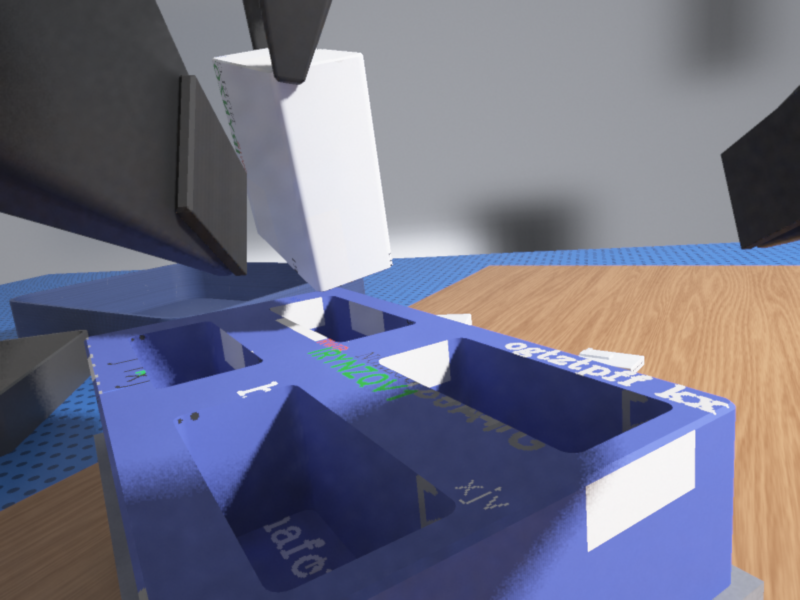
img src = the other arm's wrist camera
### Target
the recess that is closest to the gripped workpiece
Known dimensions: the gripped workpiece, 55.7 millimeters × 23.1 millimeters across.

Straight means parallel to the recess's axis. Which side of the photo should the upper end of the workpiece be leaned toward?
The right.
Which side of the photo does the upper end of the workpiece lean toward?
The left.
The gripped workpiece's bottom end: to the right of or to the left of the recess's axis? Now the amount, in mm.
2 mm left
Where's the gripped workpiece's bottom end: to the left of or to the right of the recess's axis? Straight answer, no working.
Left
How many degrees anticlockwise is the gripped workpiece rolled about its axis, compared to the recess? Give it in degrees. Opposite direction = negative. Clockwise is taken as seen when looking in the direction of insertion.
-3
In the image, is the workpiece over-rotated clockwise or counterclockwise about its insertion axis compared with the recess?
clockwise
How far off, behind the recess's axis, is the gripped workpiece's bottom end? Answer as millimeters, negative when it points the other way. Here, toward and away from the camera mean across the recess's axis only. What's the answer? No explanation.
9
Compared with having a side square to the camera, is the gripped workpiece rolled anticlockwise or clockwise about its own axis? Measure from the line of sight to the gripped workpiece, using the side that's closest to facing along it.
Anticlockwise
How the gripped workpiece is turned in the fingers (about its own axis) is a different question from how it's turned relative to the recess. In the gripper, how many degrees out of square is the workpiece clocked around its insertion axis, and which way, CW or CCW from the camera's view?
12° CCW
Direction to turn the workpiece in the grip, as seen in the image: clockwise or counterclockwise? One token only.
clockwise
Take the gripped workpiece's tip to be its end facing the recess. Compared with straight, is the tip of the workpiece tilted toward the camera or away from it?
The tip is tilted 17° away from the camera.
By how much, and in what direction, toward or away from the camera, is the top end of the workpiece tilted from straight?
17° toward the camera
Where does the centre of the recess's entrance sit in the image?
[335, 315]
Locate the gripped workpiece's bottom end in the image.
[318, 248]
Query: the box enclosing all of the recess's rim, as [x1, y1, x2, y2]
[266, 295, 419, 343]
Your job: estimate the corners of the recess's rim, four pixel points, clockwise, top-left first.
[266, 308], [332, 295], [419, 323], [338, 343]
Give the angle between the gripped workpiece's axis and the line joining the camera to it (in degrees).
67
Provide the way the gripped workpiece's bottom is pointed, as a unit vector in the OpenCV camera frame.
[0.11, 0.87, 0.48]
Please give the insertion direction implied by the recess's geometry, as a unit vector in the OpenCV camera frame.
[0.09, 0.98, 0.20]
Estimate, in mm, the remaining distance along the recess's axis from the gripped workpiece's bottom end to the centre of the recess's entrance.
19 mm
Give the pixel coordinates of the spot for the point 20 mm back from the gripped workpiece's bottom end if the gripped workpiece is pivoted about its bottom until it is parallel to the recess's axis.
[310, 182]
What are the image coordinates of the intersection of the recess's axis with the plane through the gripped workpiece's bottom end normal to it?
[327, 250]
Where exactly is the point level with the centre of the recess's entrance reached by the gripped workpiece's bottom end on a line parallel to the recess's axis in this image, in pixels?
[326, 309]
